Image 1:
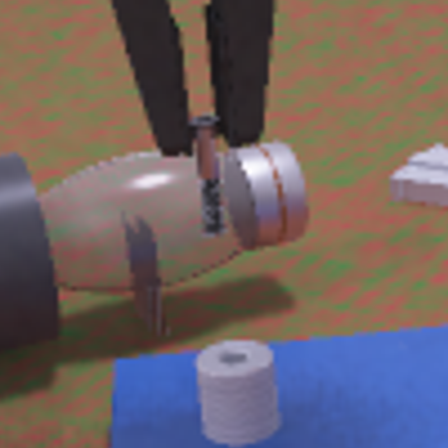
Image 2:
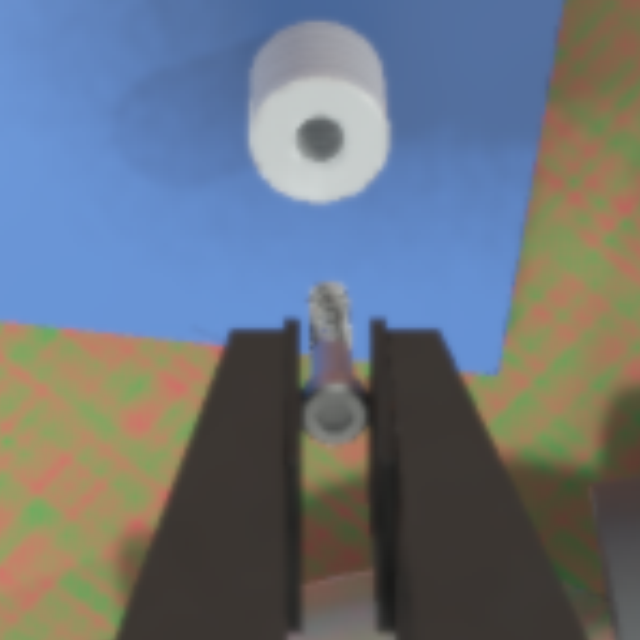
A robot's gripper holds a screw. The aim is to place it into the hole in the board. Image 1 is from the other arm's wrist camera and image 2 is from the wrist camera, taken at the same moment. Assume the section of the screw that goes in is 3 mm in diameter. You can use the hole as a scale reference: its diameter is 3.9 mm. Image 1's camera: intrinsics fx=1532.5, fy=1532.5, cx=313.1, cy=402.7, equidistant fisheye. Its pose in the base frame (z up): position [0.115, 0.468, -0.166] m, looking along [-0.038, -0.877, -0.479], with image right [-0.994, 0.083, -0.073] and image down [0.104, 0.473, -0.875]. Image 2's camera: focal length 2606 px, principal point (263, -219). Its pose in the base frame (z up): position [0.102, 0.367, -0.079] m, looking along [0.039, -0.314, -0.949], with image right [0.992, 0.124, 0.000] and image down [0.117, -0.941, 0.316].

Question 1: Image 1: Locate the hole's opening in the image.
(234, 356)

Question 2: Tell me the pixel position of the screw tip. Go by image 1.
(215, 233)

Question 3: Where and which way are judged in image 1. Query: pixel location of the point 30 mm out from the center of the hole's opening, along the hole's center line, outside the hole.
(212, 151)

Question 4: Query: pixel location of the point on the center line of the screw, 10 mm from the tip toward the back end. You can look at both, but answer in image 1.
(208, 165)

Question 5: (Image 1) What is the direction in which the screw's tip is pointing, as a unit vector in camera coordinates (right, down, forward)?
[0.07, 0.86, 0.50]

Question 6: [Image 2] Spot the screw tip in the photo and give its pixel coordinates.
(328, 298)

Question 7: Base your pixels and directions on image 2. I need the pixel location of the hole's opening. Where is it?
(319, 142)

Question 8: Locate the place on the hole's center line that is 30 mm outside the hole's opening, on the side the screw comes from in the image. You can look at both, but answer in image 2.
(328, 343)

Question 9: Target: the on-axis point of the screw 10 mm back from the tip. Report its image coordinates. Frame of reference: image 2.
(332, 367)

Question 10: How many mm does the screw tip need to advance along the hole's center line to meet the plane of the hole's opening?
16.9 mm

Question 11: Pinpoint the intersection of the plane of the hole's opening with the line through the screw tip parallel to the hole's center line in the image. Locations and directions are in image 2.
(323, 189)

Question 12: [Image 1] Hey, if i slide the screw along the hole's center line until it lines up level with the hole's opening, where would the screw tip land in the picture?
(227, 343)

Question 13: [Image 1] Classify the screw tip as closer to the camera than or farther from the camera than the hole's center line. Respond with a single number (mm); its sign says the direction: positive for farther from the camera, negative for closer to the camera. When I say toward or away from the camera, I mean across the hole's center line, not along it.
4.0

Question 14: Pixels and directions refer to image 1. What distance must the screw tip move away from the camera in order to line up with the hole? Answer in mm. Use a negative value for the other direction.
-4.0

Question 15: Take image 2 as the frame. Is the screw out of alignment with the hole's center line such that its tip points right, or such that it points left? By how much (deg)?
0°
